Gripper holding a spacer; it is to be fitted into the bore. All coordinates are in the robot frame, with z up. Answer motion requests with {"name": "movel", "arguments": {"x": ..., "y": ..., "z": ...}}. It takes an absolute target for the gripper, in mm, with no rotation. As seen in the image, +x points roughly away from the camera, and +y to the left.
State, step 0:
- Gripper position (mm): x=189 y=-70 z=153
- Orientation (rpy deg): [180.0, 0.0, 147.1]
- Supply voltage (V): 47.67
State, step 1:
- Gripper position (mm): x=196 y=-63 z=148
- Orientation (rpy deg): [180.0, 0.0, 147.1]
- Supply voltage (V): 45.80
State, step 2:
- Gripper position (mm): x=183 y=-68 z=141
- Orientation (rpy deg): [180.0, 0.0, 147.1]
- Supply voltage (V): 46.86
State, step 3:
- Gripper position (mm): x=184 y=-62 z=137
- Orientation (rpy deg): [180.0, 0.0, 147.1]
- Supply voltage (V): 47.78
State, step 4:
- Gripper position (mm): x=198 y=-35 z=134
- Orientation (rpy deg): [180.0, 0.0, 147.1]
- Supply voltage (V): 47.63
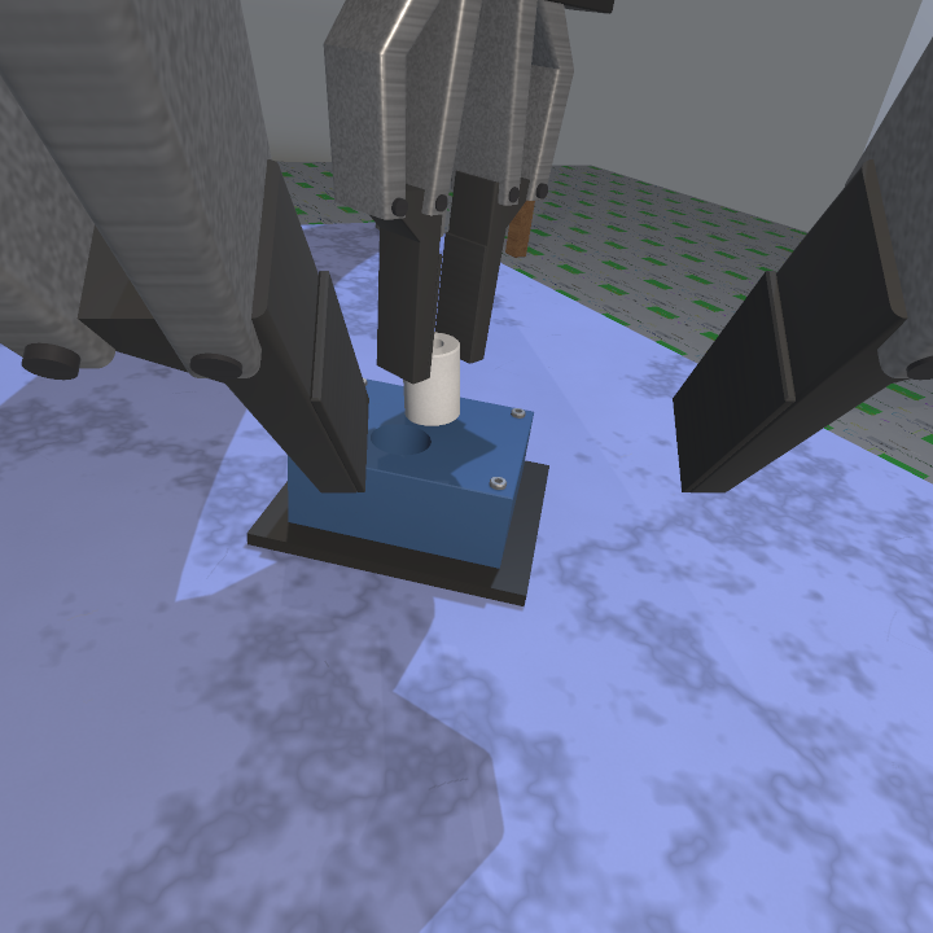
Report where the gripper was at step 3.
x=184 y=-62 z=137

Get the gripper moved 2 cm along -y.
{"name": "movel", "arguments": {"x": 198, "y": -55, "z": 134}}

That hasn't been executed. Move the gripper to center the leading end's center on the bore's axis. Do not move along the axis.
{"name": "movel", "arguments": {"x": 179, "y": -28, "z": 134}}

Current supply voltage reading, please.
47.63 V
